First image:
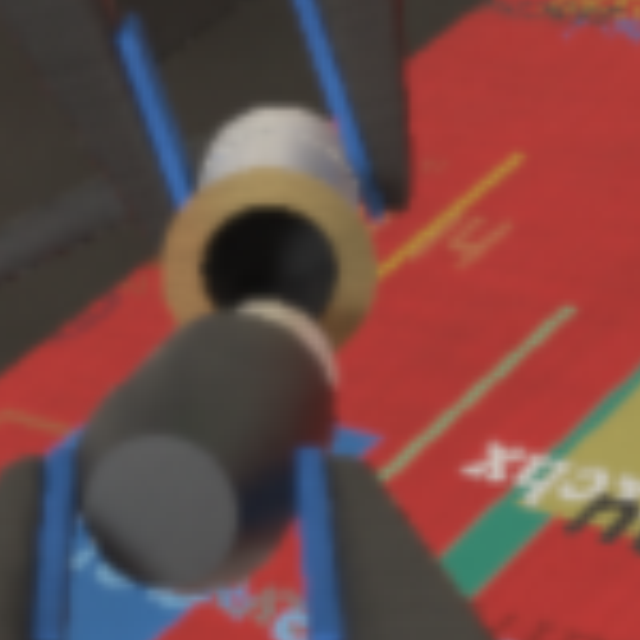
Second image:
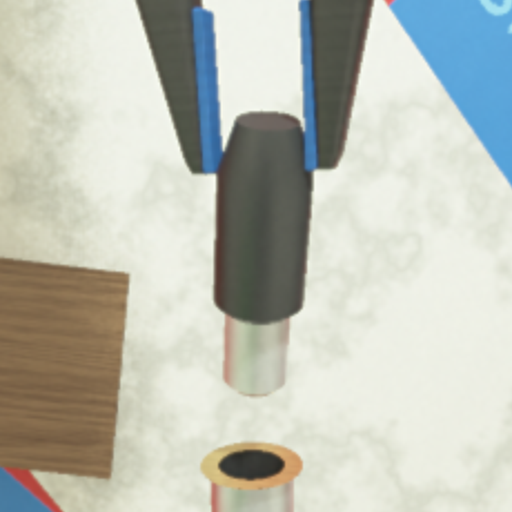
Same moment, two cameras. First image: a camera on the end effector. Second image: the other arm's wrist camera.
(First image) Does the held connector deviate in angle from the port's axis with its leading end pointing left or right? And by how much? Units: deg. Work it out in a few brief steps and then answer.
Leading end at [269, 368]
30 mm back along its center line: [190, 472]
If it were straight, that would be at [246, 546]
The difference has a component of 65.6 px left
At about 17.77 px/mm, that's 65.6 / 17.77 = 3.7 mm
Its back end leans asin(3.7 / 30) = 7° that way, so its leading end points right
=> right, 7 deg

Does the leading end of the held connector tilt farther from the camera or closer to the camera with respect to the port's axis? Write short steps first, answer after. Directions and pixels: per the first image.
Leading end at [269, 368]
30 mm back along its center line: [190, 472]
If it were straight, that would be at [246, 546]
The difference has a component of 62.5 px closer to the camera
At about 16.74 px/mm, that's 62.5 / 16.74 = 3.7 mm
Its back end leans asin(3.7 / 30) = 7° that way, so its leading end points farther from the camera
=> farther

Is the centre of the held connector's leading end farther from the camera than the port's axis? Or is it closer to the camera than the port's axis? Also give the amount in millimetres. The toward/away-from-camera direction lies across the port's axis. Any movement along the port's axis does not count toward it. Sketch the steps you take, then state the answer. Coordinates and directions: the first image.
The first image: leading end at [269, 368], port at [269, 270]
The second image: leading end at [254, 385], port at [251, 464]
Let g be the gap along the axis, d the offset away from the first image's camera, and s the offset to the right in the first image
s ≈ 0.9 mm
In the first image it looks 6.5 mm out along the axis: 0.3 g + 0.95 d - 0.01 s = 6.5
In the second image it looks 11.6 mm out along the axis: 0.89 g + 0.42 d + 0.2 s = 11.6
Solving: g = 11.3 mm, d = 3.3 mm
=> farther, 3.3 mm

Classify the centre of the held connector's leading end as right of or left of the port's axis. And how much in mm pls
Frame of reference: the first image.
right, 0.9 mm

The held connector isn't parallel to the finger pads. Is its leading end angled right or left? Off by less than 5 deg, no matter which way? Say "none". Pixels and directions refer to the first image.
right
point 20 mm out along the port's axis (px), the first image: [256, 364]
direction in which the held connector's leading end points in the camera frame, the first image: [0.19, -0.04, 0.98]
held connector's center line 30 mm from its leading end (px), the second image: [264, 190]
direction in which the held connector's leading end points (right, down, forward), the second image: [-0.04, 0.85, 0.53]
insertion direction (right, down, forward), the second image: [0.02, 0.92, 0.38]
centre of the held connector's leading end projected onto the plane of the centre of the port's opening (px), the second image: [255, 454]
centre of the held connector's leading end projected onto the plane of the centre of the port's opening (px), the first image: [275, 315]

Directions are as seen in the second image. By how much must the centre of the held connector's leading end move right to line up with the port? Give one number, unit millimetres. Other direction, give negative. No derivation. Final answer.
-0.6

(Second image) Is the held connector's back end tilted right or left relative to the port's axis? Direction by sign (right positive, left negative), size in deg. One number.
3

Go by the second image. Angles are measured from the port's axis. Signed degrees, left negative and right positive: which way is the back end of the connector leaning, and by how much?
+3°

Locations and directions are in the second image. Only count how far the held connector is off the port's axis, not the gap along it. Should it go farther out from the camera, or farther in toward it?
Farther in toward the camera, 3.3 mm.

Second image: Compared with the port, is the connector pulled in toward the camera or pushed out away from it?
Pushed out
